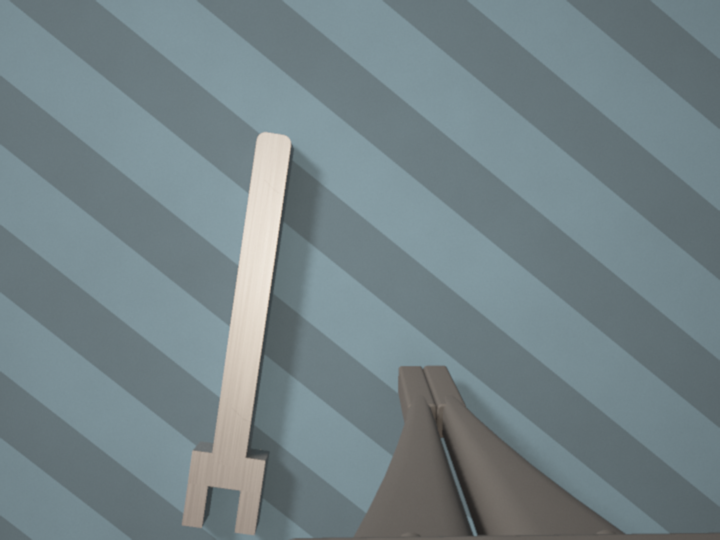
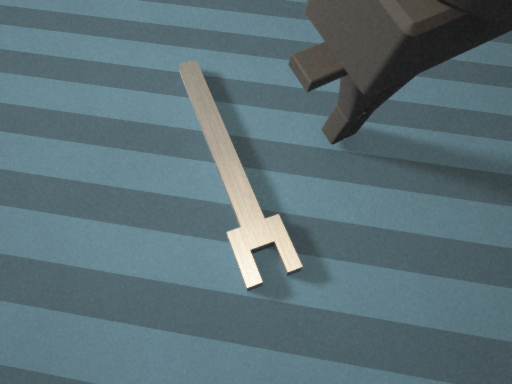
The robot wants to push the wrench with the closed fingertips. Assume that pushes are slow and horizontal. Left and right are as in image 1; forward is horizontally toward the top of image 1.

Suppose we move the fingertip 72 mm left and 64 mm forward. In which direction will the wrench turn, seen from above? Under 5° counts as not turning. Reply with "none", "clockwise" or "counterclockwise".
counterclockwise
